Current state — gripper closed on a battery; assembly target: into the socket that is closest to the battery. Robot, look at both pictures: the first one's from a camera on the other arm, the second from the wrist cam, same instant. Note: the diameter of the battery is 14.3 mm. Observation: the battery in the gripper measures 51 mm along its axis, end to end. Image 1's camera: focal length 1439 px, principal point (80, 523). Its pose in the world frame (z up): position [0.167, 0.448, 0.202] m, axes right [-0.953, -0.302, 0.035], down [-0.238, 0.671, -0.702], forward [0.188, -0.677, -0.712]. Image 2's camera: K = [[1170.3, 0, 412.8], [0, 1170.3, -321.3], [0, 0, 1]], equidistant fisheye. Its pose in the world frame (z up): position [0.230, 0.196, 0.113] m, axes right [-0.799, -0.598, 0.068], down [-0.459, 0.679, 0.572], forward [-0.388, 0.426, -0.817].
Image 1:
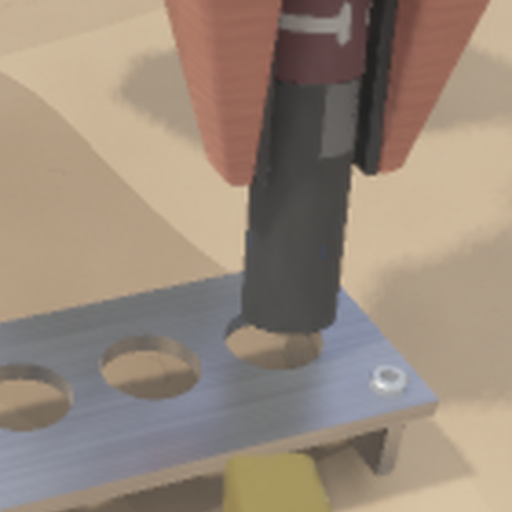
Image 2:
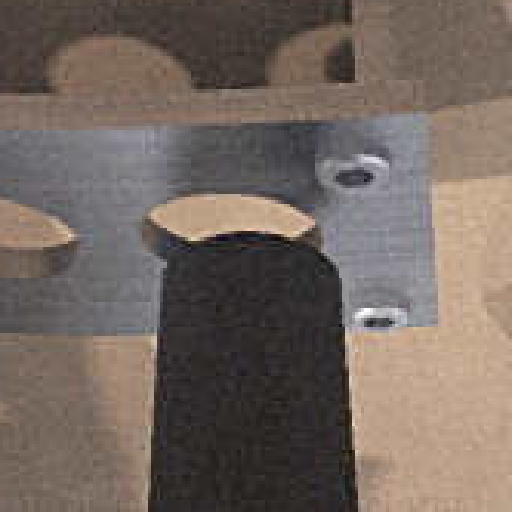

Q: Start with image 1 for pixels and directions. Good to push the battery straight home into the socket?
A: No. Tilt the battery's rear end 4° right and 10° toward the camera, pivoting on its tip. Move the battery 1.5 mm left and 0.8 mm toward the camera. Then slide it straight in.
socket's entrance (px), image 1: (274, 338)
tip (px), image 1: (288, 315)
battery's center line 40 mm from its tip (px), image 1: (312, 45)
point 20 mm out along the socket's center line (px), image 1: (292, 226)
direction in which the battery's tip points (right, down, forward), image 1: [0.00, 0.82, 0.57]
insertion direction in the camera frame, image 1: [-0.04, 0.70, 0.71]
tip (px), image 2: (251, 282)
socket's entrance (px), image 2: (231, 238)
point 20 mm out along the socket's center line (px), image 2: (227, 467)
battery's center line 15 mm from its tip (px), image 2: (252, 441)
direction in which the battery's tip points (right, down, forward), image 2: [-0.10, -0.40, 0.91]
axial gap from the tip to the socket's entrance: 4.1 mm
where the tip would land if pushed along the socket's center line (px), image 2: (252, 238)
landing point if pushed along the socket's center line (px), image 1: (284, 337)
